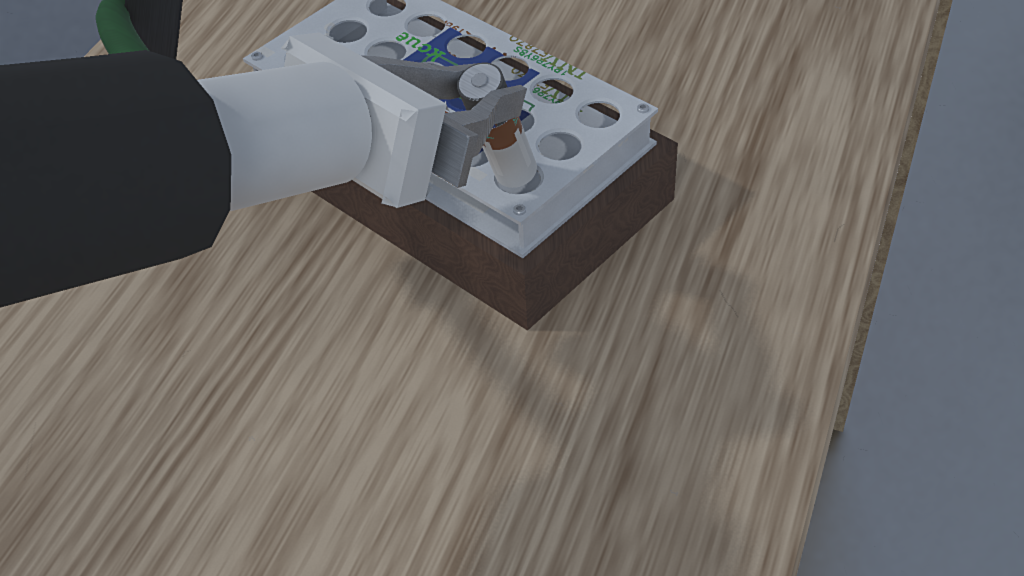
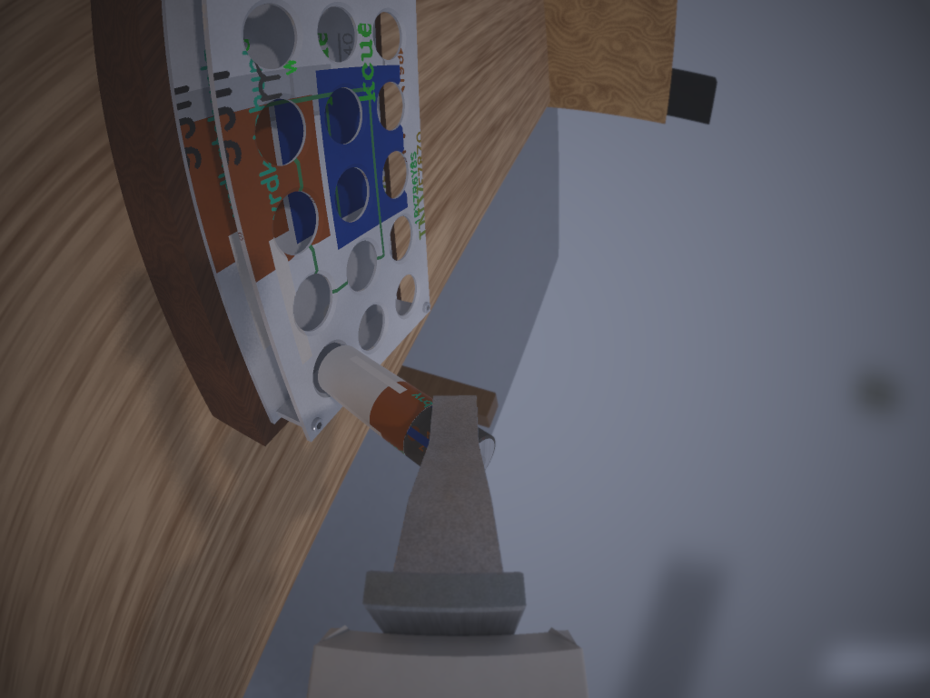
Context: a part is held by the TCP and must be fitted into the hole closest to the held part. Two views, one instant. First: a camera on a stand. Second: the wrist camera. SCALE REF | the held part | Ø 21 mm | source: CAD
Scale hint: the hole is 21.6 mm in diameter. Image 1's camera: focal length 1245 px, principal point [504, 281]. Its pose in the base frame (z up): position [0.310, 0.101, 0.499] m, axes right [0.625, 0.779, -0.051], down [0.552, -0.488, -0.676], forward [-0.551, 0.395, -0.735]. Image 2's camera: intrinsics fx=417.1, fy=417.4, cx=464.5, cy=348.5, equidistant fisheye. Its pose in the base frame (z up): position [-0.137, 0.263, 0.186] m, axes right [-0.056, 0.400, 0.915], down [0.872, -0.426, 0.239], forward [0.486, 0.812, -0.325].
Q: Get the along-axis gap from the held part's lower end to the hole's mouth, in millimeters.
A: 4.0

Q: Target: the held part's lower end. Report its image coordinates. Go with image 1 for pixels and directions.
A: [516, 170]

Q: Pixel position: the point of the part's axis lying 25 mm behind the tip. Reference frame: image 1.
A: [503, 140]

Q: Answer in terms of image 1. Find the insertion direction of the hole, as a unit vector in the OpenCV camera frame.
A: [0.05, 0.68, 0.74]

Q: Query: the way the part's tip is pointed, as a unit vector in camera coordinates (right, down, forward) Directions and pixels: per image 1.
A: [0.24, 0.48, 0.84]

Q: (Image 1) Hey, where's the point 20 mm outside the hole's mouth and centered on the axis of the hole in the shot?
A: [517, 146]

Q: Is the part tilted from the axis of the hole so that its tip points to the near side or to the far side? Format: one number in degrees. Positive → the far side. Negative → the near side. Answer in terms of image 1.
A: 12

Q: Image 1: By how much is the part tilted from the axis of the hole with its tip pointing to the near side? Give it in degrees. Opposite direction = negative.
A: -12

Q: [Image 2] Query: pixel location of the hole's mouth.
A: [332, 368]

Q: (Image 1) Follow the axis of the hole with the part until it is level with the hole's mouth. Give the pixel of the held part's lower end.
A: [516, 176]

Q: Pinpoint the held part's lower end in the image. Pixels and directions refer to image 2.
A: [339, 369]

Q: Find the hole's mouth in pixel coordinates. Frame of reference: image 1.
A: [518, 177]

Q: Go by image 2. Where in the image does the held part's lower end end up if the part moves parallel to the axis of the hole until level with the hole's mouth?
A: [331, 366]

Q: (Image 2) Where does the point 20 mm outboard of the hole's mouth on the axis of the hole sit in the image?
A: [372, 382]

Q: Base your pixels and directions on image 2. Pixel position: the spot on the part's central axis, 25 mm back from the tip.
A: [379, 398]

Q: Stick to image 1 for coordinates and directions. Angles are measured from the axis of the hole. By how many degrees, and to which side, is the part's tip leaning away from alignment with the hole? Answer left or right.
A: 11 degrees, right

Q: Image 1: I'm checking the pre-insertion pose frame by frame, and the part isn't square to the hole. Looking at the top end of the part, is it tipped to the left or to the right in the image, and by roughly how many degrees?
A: To the left, about 11°
